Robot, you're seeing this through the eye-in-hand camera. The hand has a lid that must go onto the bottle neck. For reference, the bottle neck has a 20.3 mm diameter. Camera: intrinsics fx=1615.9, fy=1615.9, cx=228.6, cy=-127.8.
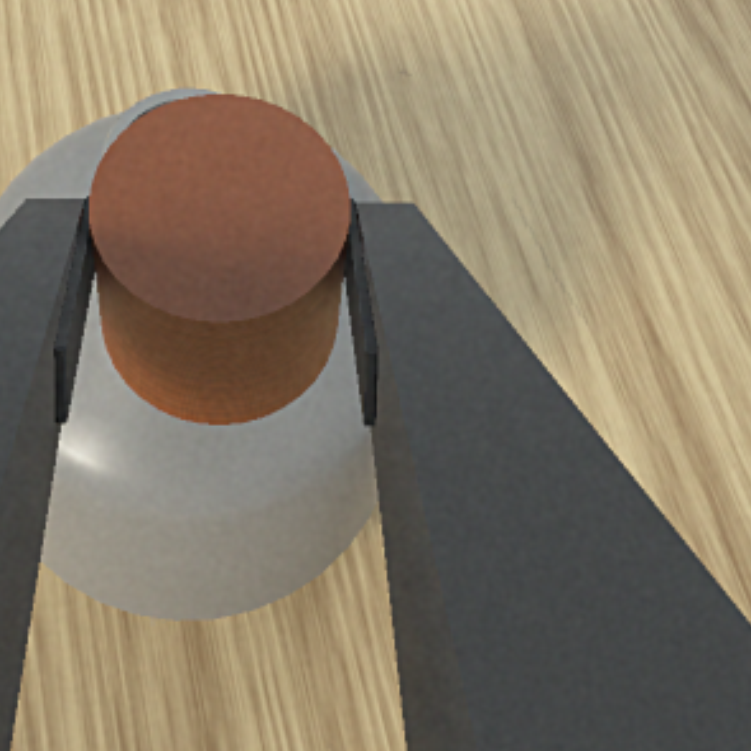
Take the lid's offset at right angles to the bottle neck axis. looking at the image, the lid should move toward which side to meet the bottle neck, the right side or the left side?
the left side

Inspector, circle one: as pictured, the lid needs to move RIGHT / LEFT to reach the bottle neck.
Left

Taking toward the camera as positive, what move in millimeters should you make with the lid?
-23 mm

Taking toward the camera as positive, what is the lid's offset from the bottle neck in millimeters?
23 mm
